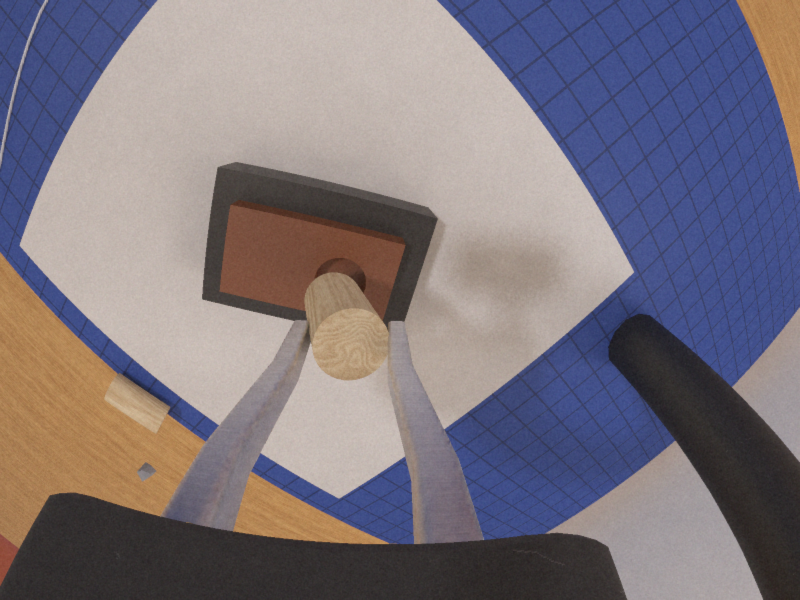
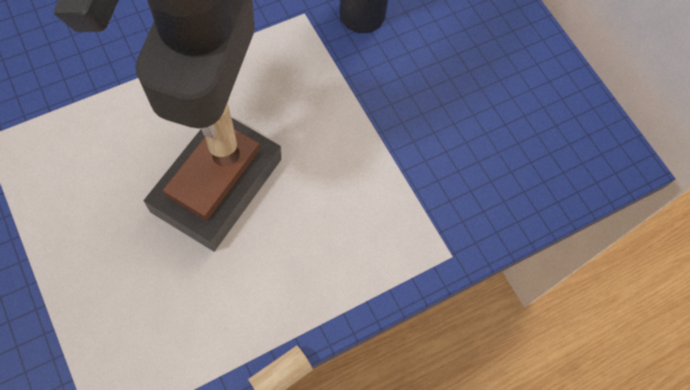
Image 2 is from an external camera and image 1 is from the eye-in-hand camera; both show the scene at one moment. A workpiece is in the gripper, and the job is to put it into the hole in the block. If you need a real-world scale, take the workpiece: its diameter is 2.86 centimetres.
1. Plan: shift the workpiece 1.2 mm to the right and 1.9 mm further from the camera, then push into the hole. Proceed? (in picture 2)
No. Swing the workpiece's tail end 13.0° nearer to the camera, pivoting on its tip. Then make that move, and guide it straight in.
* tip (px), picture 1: [333, 300]
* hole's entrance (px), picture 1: [340, 282]
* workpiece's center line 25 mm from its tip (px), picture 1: [340, 317]
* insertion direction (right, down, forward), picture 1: [-0.09, -0.42, 0.90]
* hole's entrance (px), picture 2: [225, 154]
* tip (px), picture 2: [222, 145]
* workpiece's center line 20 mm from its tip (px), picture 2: [219, 132]
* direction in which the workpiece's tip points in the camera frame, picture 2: [0.00, 0.58, 0.82]
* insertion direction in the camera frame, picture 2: [-0.06, 0.39, 0.92]
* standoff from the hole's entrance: 23.6 mm
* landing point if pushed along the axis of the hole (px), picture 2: [225, 156]
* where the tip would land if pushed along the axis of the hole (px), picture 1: [336, 282]
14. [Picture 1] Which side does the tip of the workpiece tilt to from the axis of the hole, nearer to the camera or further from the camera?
further
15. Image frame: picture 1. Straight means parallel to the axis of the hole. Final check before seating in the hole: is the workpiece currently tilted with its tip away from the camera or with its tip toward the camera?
It is tilted with its tip 8.9° away from the camera.
